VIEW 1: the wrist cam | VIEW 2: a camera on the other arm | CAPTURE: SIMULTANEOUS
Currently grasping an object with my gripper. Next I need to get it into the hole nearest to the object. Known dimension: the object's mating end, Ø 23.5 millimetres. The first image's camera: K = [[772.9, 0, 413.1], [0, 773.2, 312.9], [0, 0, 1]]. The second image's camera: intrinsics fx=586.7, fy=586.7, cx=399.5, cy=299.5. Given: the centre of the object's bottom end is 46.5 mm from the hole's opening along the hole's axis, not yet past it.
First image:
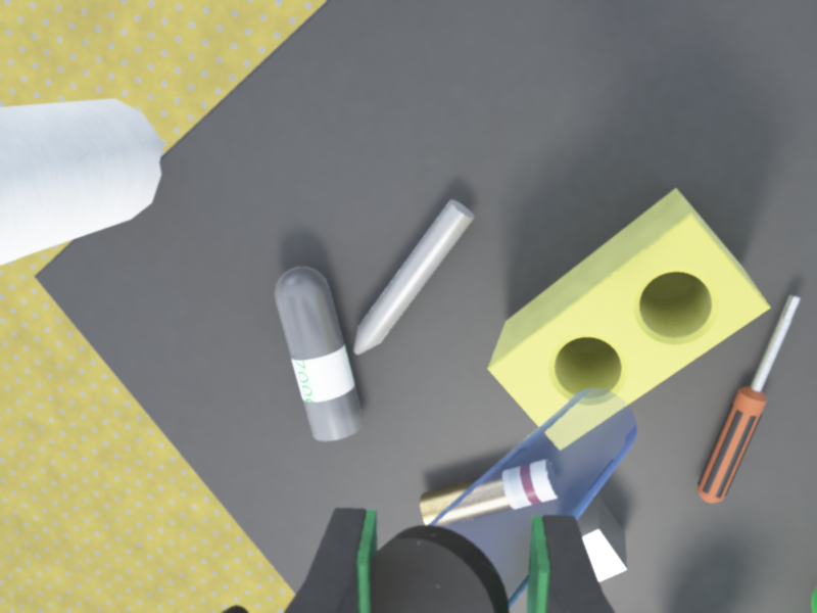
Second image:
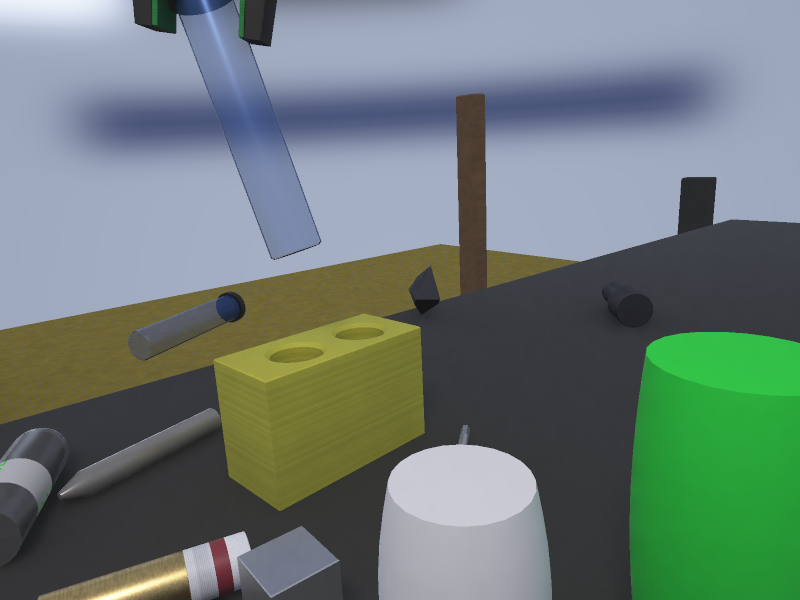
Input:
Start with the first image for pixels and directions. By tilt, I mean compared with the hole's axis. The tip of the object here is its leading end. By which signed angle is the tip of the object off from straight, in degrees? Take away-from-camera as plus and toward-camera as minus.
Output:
+6°

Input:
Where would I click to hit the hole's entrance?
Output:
(587, 369)

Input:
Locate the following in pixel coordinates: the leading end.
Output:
(600, 423)

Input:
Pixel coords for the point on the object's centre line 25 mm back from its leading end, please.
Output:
(576, 449)

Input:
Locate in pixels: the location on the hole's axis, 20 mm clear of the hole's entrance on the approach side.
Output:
(586, 390)

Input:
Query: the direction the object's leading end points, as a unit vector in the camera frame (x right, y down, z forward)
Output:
[0.48, -0.18, 0.86]

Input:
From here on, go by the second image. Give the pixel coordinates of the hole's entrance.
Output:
(296, 351)

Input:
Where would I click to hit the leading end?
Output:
(297, 251)

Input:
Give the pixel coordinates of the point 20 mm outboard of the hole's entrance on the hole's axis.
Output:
(292, 310)

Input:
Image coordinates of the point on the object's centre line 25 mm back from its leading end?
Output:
(277, 197)

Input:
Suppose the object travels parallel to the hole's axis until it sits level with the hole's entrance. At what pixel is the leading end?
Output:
(306, 350)

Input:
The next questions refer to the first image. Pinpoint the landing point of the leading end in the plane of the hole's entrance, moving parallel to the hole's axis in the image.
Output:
(600, 369)
